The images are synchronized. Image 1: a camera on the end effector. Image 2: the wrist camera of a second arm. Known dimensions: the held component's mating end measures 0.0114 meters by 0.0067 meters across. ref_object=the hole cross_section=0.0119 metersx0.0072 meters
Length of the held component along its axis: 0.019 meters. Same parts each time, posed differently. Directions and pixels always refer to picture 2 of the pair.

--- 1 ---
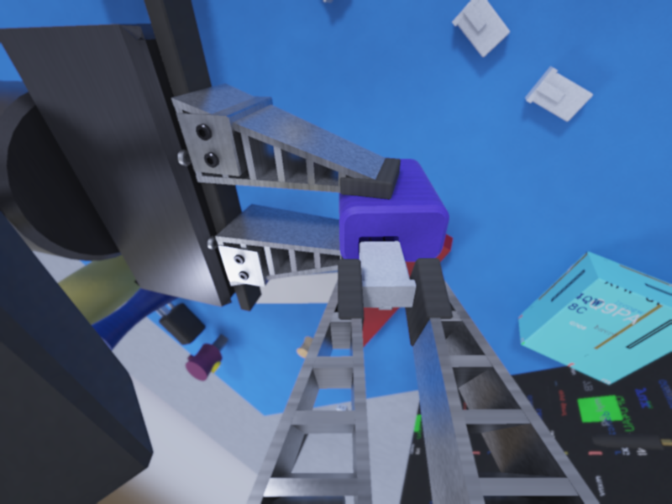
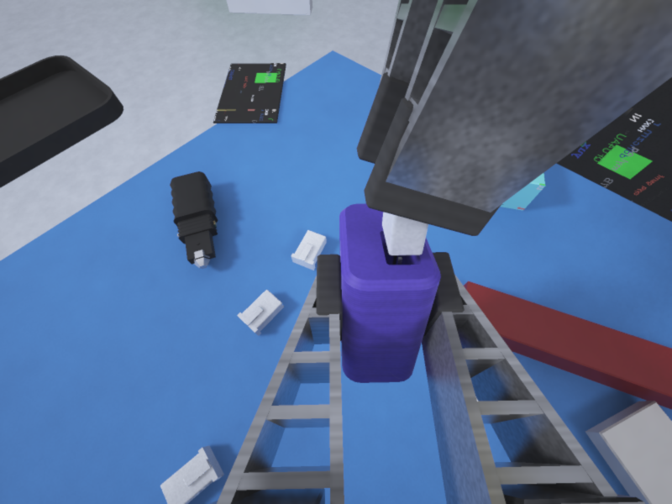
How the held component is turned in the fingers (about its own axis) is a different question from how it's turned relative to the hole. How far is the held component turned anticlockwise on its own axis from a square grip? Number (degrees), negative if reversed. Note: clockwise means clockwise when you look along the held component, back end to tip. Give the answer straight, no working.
0
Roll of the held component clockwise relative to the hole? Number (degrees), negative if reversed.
0
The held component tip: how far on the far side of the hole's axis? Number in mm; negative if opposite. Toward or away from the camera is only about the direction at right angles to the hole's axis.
0.0
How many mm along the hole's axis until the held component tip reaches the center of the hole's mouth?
2.1 mm

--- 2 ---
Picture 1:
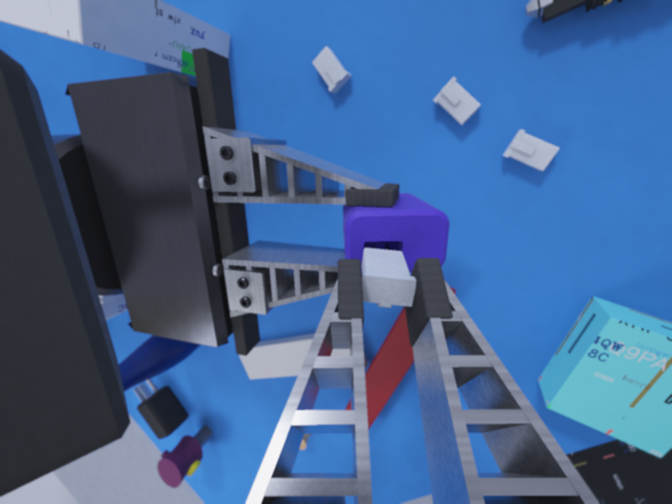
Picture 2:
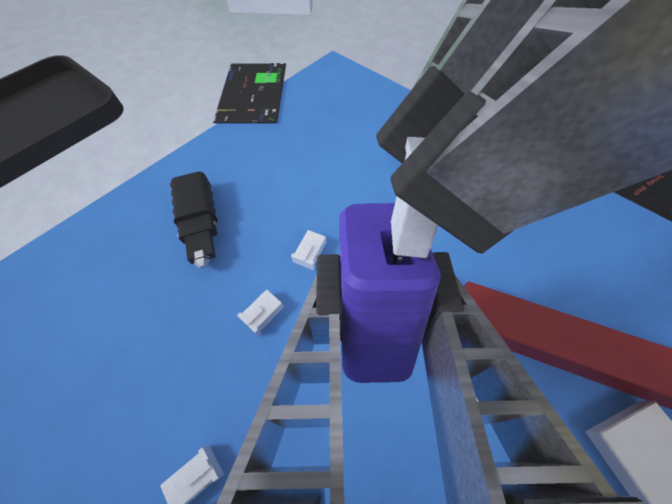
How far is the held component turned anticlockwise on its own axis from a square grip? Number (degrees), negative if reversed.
-5
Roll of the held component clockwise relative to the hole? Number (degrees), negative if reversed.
+6
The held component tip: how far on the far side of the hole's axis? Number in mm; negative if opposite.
-0.4
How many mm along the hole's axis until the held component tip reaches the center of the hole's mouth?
2.7 mm

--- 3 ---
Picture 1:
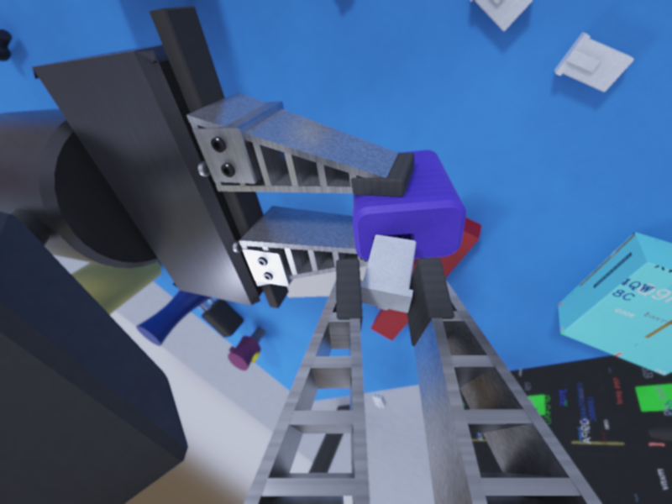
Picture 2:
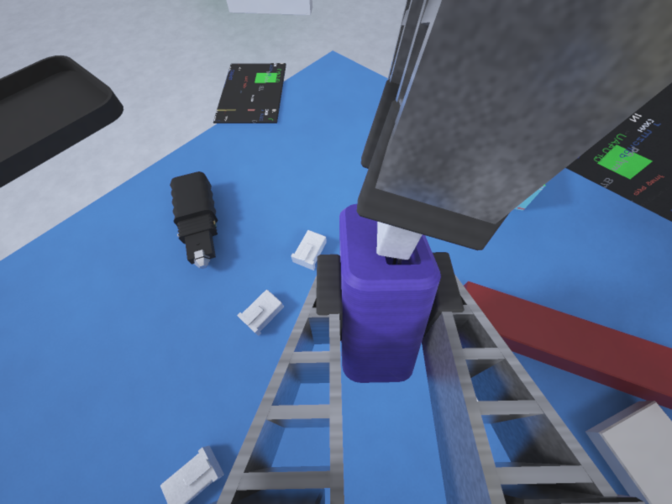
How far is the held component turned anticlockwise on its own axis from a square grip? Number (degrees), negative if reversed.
+2
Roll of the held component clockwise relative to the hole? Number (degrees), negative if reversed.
+6
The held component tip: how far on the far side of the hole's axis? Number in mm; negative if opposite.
-0.4
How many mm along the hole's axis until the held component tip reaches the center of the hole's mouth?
2.7 mm

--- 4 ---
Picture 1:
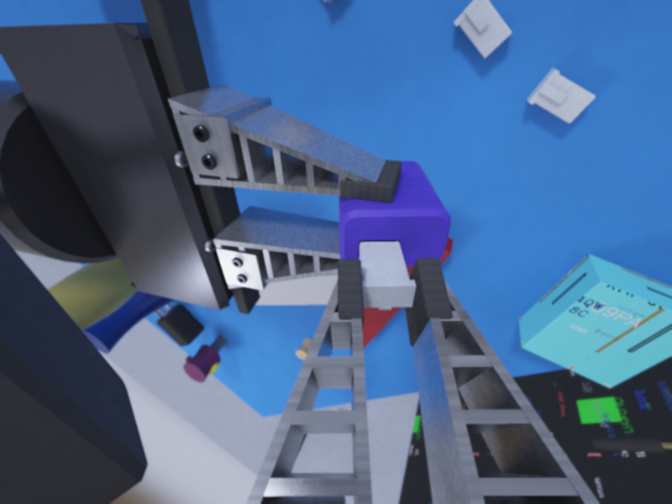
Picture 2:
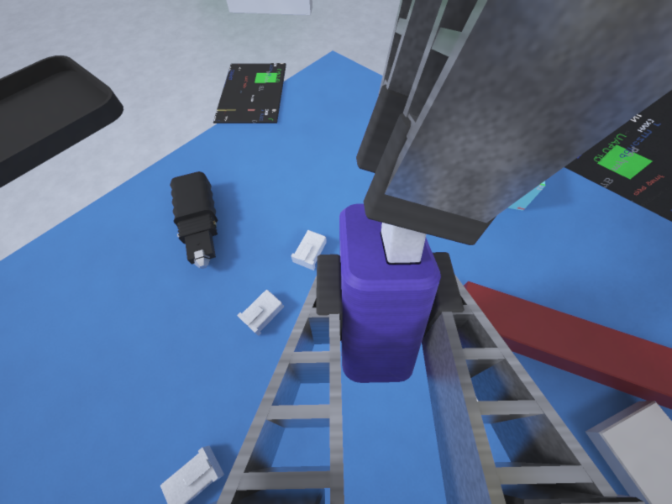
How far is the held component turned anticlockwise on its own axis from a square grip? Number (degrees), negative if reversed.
0
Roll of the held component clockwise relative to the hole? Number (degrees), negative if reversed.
0
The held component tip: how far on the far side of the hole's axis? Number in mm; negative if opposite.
0.0
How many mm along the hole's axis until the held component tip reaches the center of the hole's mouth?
0.1 mm

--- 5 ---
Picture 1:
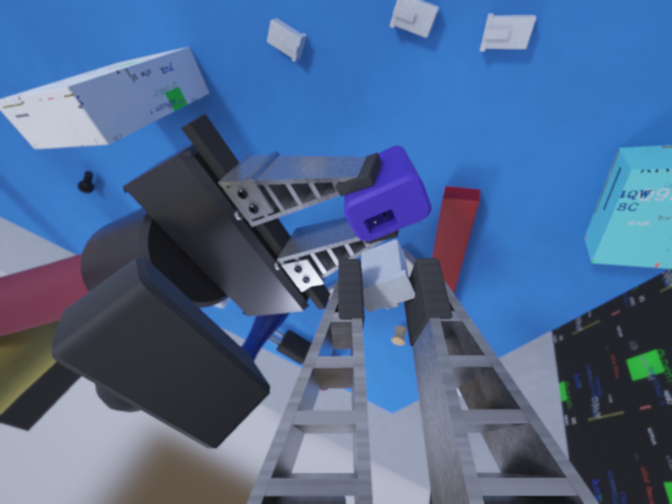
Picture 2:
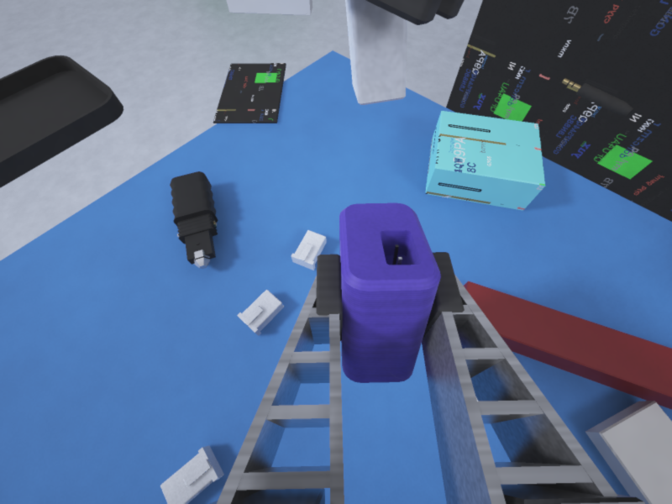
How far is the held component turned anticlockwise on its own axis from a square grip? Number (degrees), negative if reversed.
+26
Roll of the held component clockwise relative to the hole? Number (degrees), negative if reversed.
-1
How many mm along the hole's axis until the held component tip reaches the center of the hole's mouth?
30.5 mm

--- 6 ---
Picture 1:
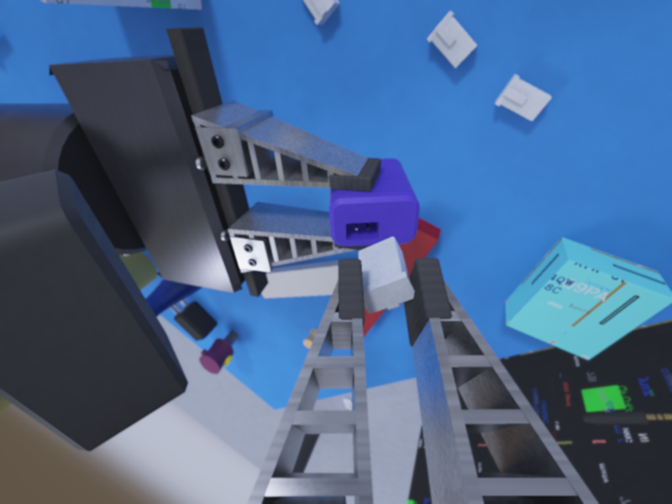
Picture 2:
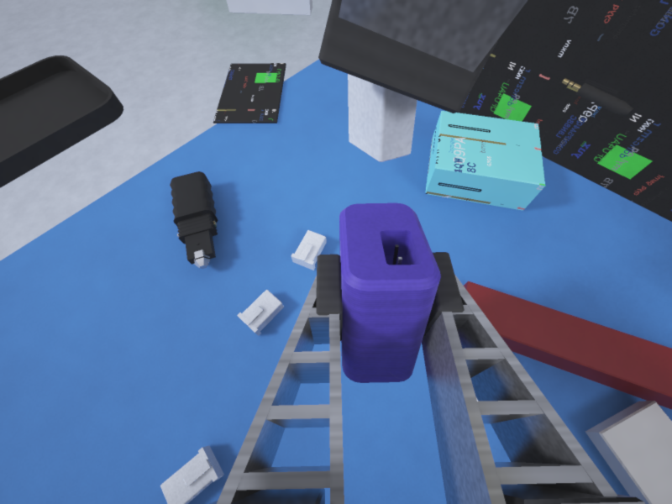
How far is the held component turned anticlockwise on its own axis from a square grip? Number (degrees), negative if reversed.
+28
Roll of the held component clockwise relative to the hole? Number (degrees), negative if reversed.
-26
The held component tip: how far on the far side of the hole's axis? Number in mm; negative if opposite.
+2.7
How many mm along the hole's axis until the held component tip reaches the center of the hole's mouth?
20.4 mm
